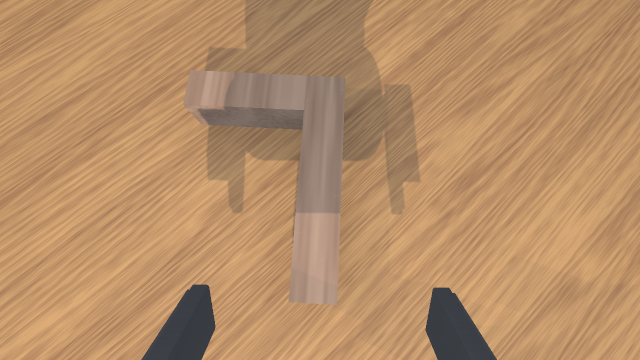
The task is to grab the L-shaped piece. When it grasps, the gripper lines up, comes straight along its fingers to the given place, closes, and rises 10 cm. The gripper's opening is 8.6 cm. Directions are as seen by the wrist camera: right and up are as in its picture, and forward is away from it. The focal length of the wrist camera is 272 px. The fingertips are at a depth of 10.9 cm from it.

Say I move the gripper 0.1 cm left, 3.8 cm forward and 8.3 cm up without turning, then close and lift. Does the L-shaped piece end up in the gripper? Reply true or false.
true

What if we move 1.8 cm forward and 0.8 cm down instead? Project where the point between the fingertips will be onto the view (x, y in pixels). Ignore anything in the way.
(320, 306)

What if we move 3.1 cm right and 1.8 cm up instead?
(397, 262)

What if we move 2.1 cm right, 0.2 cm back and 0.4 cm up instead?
(372, 299)

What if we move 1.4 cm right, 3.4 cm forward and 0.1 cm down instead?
(346, 280)

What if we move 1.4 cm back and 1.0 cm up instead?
(320, 298)

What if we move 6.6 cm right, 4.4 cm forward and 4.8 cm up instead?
(438, 186)

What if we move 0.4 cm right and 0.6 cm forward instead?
(329, 302)

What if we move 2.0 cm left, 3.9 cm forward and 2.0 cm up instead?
(282, 238)
